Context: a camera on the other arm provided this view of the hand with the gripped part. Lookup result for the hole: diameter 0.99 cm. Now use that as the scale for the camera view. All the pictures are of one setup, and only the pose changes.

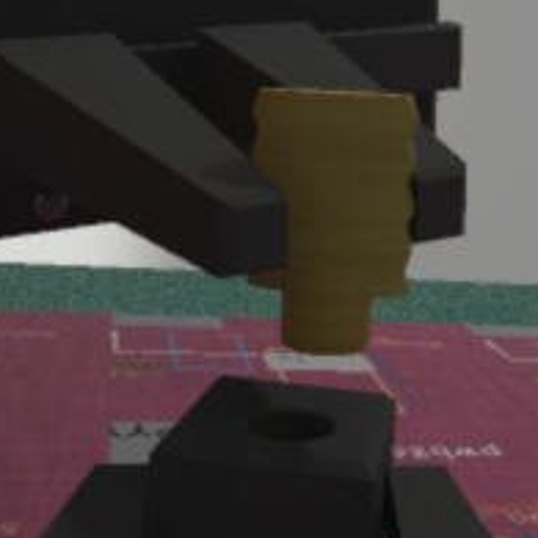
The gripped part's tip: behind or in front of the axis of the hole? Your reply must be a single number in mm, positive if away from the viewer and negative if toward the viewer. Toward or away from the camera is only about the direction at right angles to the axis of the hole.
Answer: -7

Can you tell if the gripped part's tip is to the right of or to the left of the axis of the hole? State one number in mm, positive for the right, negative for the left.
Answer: +3

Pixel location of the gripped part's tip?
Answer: x=325, y=342

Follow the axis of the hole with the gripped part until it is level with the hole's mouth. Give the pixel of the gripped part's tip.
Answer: x=317, y=447

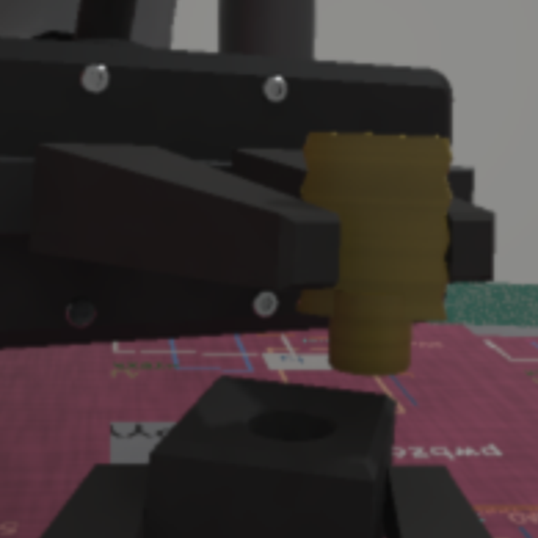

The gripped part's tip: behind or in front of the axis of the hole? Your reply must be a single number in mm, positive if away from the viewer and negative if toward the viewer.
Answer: +2

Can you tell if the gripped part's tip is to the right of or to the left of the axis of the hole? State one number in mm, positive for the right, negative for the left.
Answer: +8

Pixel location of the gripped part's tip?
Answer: x=369, y=366

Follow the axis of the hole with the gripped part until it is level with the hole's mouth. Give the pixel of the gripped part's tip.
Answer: x=365, y=420

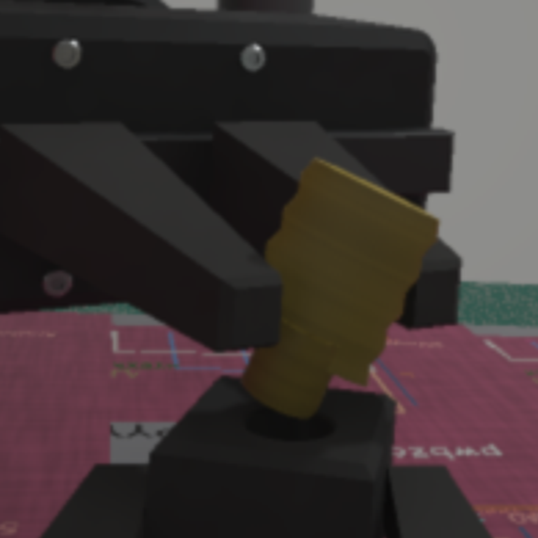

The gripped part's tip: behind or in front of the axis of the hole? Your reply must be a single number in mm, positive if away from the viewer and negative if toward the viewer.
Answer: +3

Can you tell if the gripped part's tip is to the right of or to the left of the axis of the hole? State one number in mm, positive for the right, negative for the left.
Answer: -2

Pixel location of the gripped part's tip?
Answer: x=277, y=396

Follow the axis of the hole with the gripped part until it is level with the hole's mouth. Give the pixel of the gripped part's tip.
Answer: x=276, y=412

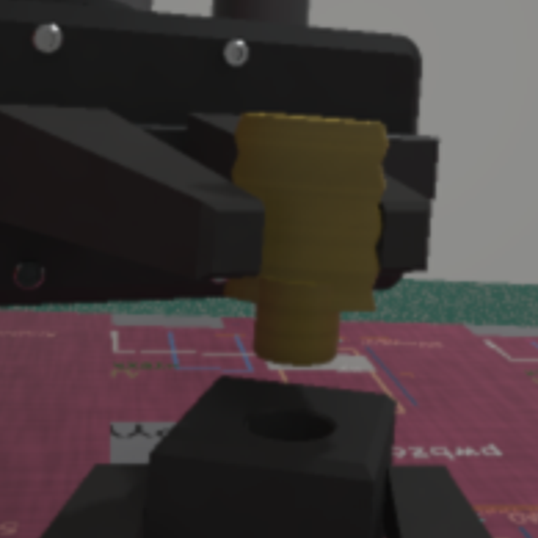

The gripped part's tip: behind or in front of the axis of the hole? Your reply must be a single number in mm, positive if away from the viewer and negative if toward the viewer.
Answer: 0

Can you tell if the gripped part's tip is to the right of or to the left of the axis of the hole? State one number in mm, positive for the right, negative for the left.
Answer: 0

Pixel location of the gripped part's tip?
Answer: x=295, y=354

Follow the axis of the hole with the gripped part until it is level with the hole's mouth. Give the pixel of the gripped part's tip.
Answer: x=290, y=423

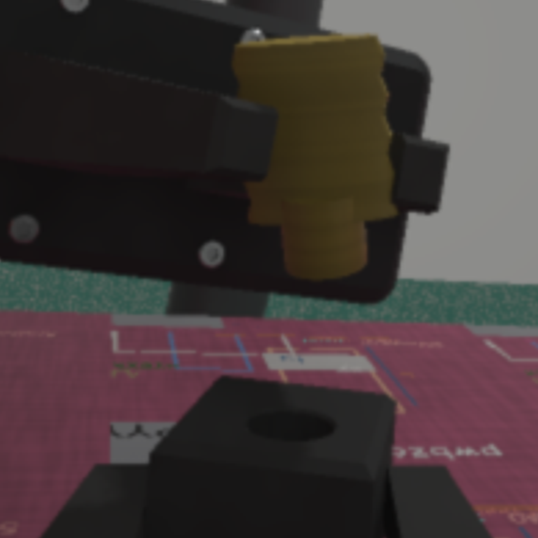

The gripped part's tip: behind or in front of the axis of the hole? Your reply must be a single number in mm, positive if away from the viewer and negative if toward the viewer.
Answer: +4

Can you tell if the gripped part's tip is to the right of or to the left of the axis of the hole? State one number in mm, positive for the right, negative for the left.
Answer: +3

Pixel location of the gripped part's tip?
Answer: x=326, y=265

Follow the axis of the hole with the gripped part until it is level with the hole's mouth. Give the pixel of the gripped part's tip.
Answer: x=315, y=413

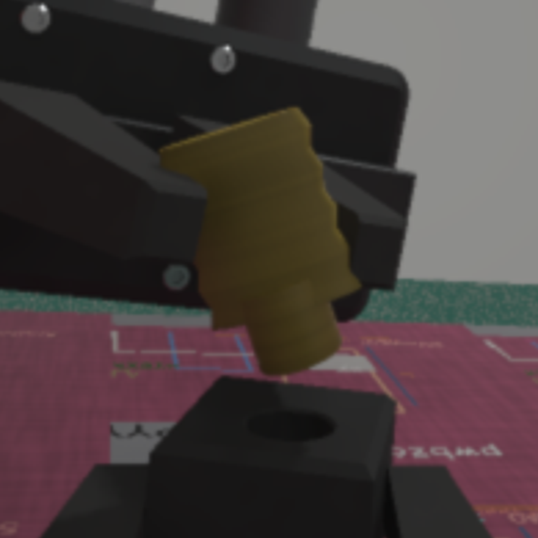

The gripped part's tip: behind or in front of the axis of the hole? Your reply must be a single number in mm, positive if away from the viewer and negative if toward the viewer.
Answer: -2

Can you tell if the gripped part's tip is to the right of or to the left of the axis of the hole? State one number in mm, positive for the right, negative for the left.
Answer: +1

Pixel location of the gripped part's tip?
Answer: x=302, y=357

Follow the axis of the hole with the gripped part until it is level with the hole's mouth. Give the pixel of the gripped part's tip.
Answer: x=296, y=431

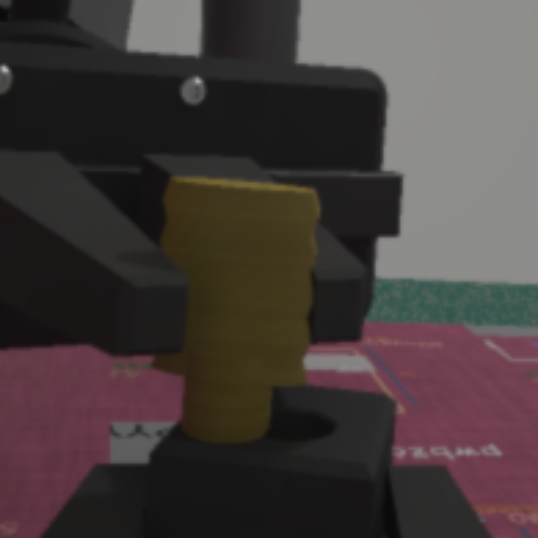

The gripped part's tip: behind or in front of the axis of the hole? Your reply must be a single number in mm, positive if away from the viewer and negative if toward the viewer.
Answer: -2

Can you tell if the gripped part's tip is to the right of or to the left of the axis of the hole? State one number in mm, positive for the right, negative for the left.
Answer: -7

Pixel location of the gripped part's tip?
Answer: x=224, y=427

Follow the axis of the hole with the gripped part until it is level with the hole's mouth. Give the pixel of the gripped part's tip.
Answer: x=224, y=428

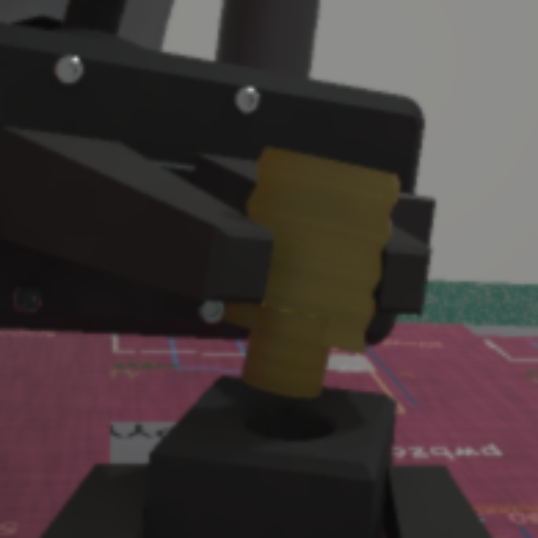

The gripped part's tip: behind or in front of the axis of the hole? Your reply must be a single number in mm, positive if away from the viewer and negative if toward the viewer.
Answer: +3

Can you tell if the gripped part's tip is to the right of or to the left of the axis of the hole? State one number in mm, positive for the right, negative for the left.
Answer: -1

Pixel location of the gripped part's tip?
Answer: x=280, y=386

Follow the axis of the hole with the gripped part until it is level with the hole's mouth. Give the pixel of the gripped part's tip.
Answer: x=278, y=412
